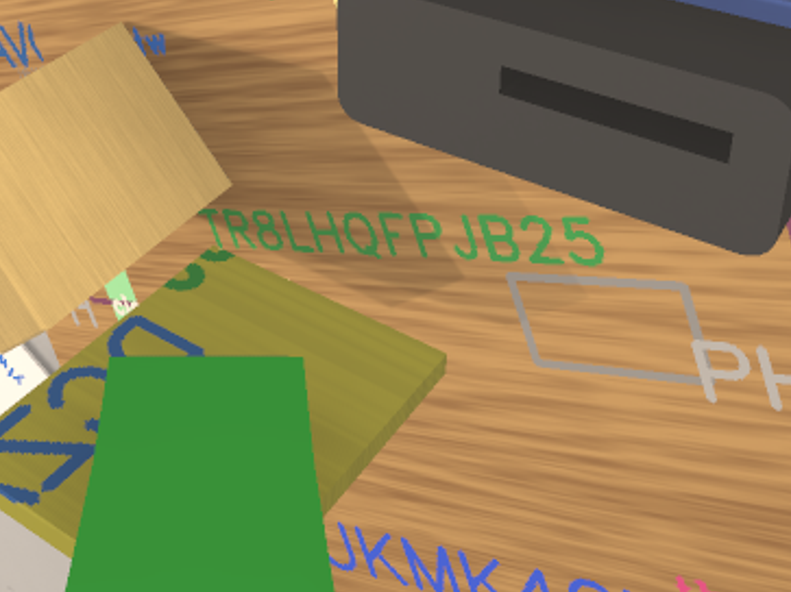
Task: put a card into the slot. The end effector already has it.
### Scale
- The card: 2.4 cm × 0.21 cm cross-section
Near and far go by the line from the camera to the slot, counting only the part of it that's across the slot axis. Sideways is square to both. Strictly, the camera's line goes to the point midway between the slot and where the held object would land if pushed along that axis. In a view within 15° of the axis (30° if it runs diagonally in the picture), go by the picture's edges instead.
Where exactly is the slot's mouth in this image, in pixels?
(609, 112)
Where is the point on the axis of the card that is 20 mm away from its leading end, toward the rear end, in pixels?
(178, 443)
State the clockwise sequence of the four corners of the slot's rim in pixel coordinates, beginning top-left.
(500, 65), (733, 133), (728, 164), (499, 93)
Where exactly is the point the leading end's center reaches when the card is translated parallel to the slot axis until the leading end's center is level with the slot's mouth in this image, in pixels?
(537, 94)
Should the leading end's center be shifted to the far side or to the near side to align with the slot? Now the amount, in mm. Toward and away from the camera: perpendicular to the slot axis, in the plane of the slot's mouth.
4.7 mm to the near side
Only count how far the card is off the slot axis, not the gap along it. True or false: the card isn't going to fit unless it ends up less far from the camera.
True
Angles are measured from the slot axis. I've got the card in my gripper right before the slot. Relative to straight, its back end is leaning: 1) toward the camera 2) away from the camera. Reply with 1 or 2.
1
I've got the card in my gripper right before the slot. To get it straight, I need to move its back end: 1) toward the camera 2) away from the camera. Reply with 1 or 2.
2
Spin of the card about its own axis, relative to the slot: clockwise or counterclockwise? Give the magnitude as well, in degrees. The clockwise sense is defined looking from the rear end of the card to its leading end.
2° clockwise
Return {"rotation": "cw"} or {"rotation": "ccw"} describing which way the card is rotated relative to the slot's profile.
{"rotation": "cw"}
